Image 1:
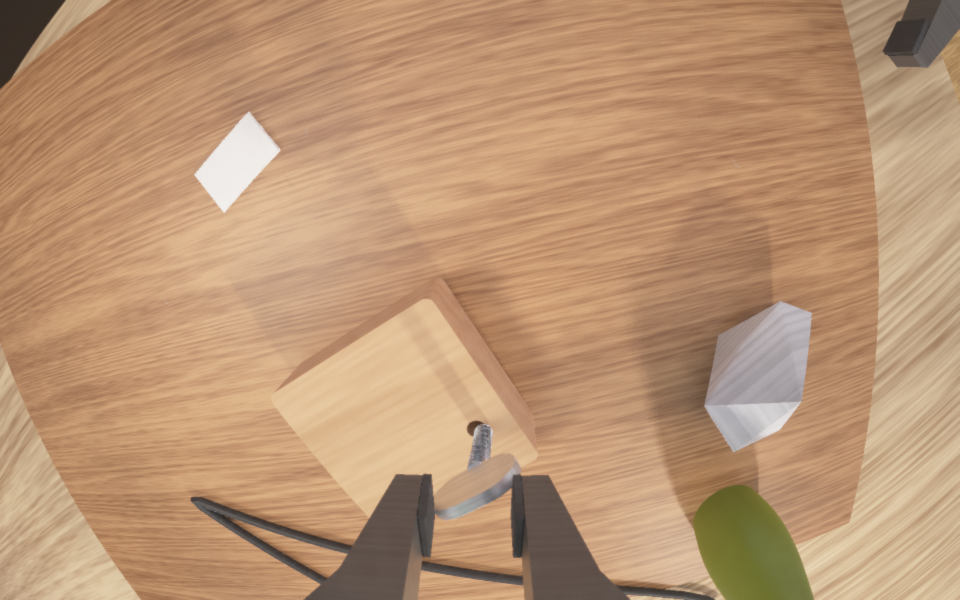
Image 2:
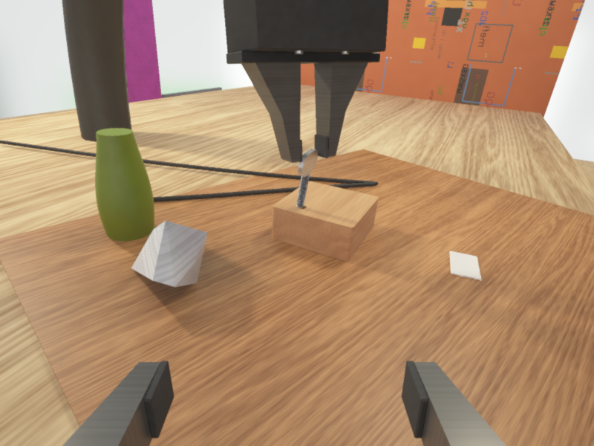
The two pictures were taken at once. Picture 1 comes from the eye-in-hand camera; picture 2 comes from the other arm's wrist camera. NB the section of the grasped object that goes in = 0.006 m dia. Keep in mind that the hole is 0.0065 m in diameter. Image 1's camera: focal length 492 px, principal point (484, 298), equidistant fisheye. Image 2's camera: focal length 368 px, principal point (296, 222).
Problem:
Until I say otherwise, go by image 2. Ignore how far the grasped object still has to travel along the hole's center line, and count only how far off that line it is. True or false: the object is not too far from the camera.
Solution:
True

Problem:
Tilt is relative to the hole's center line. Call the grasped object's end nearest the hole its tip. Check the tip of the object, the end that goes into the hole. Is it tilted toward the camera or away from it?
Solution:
Away from it

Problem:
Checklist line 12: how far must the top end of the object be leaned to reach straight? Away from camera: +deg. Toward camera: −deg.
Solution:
6°

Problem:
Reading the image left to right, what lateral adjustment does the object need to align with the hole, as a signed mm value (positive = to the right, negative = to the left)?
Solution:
+2.1 mm

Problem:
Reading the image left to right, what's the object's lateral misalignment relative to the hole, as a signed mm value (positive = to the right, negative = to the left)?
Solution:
-2.1 mm

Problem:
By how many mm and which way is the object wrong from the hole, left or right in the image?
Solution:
2.1 mm left

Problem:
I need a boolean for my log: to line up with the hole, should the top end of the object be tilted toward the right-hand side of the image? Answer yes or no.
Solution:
no
